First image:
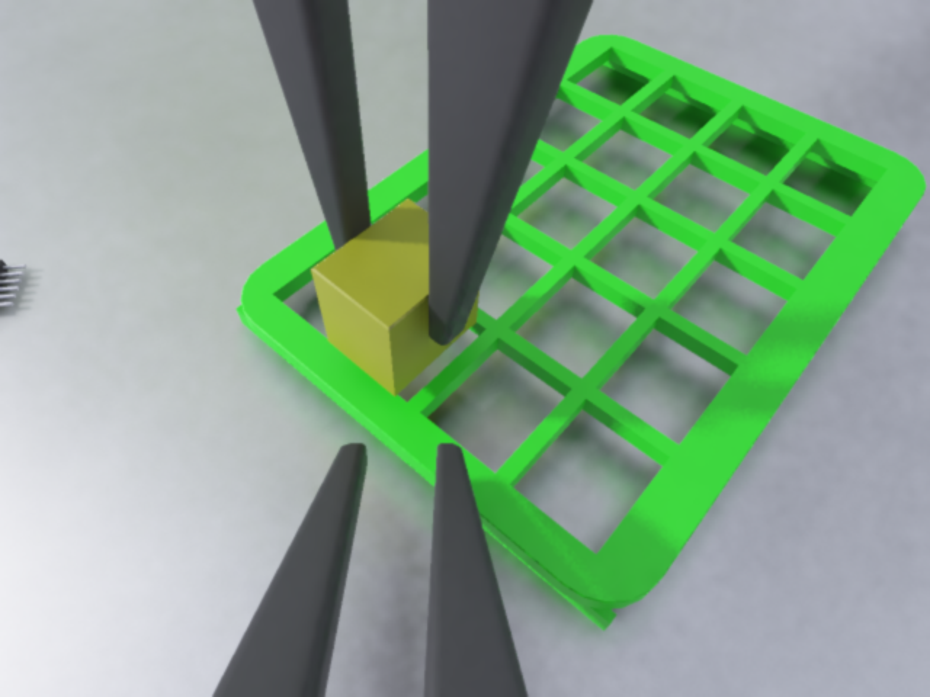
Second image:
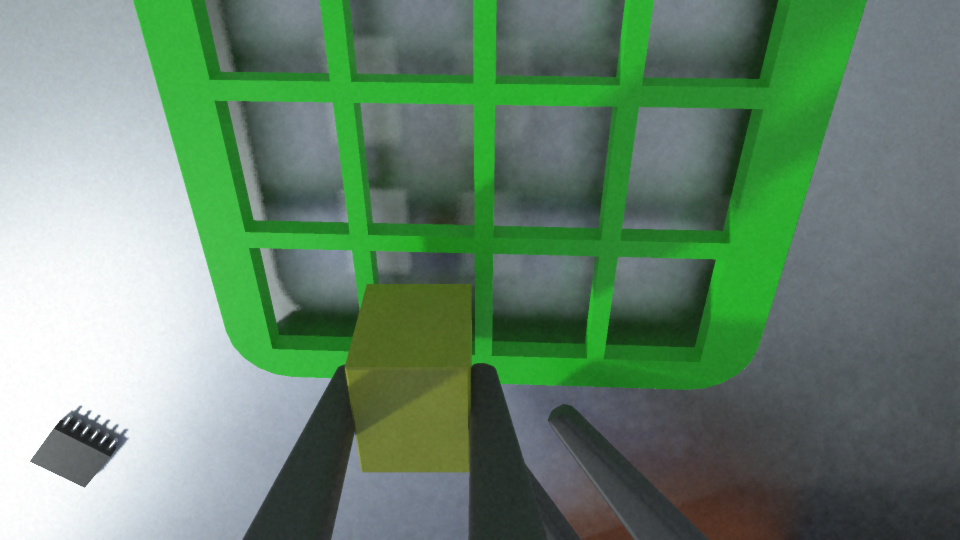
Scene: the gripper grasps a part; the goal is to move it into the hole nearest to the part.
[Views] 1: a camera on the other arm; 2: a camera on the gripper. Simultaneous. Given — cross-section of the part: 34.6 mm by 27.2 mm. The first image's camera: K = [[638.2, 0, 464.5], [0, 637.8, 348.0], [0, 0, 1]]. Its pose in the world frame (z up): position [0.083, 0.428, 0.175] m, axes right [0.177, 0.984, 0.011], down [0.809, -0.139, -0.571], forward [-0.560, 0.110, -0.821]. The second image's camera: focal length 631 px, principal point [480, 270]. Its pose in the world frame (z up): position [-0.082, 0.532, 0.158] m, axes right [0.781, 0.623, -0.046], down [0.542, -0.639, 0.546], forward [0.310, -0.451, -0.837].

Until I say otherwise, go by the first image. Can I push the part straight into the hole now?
Not yet. Shift the part 3 mm to the right and 3 mm further from the camera. Then push it straight in.
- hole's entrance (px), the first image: [414, 339]
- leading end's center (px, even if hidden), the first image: [403, 332]
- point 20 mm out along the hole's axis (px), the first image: [411, 298]
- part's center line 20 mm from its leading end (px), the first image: [401, 290]
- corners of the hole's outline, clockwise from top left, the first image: [341, 349], [421, 283], [486, 328], [407, 402]
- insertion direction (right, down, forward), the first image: [-0.01, 0.57, 0.82]
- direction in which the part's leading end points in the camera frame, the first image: [-0.05, 0.55, 0.84]
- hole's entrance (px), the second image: [425, 305]
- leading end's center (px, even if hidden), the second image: [422, 334]
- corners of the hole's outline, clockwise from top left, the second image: [370, 250], [474, 253], [475, 355], [381, 352]
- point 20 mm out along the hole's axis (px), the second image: [416, 352]
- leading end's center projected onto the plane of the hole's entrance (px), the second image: [425, 317]
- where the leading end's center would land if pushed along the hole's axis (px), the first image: [405, 347]
